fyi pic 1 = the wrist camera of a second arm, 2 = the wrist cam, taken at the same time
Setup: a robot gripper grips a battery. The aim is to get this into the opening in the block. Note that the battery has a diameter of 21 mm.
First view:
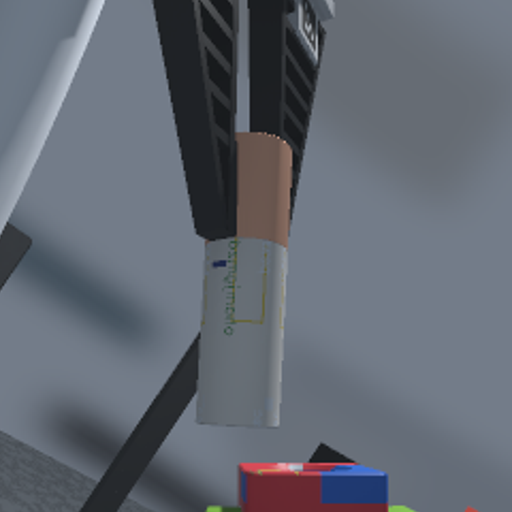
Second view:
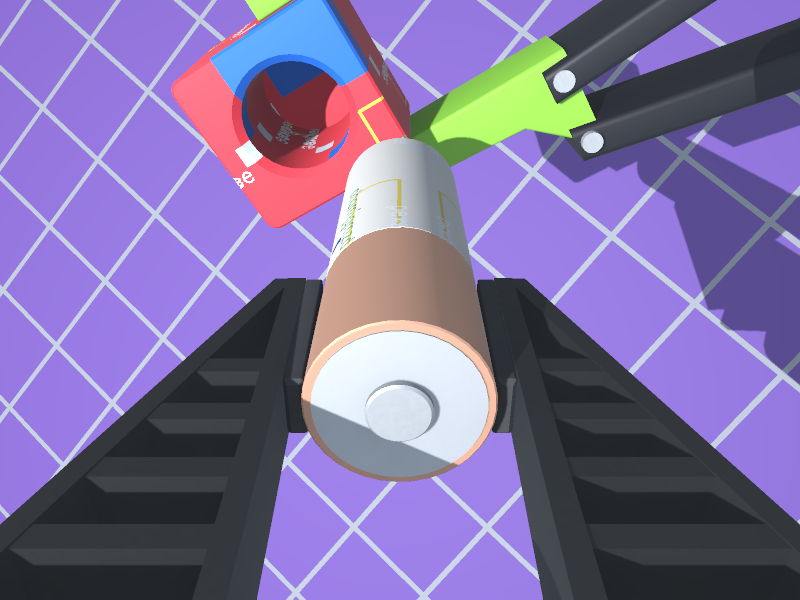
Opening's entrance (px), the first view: (306, 467)
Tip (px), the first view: (237, 425)
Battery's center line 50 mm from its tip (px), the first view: (247, 229)
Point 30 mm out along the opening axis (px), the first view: (306, 359)
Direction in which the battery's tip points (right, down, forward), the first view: [-0.05, 1.00, -0.03]
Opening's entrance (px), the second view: (294, 119)
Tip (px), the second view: (401, 191)
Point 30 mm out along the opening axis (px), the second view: (271, 172)
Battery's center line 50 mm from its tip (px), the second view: (400, 317)
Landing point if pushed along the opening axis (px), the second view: (400, 170)
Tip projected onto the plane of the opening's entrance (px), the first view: (236, 471)
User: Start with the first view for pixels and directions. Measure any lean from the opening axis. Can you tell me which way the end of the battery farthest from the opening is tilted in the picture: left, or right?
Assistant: Right
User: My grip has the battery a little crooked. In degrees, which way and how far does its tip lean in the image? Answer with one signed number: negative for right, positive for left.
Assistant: 3°
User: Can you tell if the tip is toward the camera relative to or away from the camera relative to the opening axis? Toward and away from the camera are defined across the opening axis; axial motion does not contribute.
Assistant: Toward
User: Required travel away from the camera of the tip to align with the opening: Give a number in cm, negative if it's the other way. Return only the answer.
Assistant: 1.49
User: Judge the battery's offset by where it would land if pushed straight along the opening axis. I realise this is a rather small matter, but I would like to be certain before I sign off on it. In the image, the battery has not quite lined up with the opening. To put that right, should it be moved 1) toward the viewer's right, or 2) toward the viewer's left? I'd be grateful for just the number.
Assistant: 1
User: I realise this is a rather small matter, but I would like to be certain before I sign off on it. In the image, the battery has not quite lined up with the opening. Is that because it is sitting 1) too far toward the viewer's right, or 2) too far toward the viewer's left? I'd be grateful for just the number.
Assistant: 2
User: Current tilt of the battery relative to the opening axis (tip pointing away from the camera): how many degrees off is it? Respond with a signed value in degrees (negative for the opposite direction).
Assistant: 1
